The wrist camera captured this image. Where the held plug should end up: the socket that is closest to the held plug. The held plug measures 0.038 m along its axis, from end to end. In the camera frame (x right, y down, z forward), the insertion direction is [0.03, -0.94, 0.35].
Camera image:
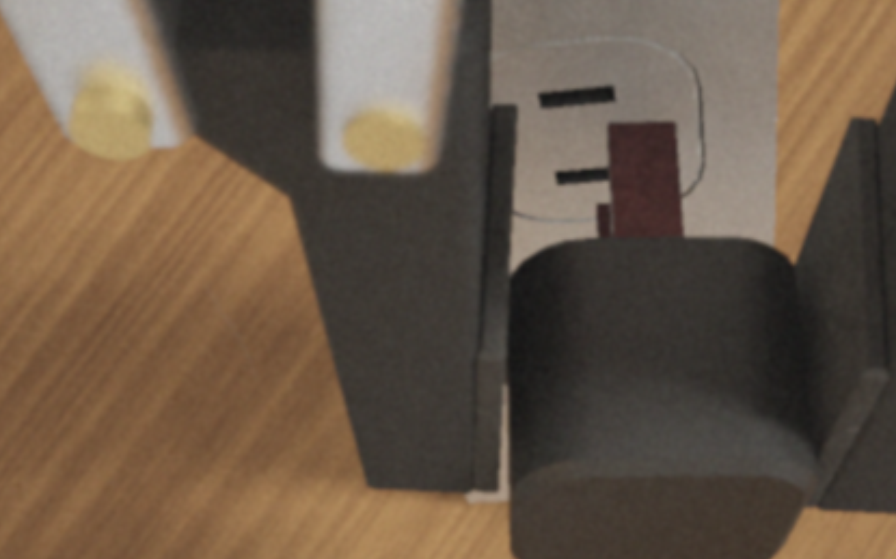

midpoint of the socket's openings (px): (583, 138)
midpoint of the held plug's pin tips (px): (633, 165)
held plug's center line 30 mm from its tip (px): (650, 446)
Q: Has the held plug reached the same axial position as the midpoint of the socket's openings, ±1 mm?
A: no
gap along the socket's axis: 5.5 mm
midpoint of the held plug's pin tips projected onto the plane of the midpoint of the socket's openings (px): (633, 118)
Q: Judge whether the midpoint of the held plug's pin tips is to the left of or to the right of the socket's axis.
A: right
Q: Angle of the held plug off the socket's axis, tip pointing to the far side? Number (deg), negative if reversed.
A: 0.2
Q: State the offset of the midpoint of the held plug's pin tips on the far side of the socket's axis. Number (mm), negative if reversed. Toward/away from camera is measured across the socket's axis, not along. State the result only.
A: -2.8
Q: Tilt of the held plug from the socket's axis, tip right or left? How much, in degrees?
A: left, 2.3°
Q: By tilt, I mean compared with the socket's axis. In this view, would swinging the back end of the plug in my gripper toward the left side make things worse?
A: No
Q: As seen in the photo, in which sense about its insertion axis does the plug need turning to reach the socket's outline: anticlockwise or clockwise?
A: anticlockwise
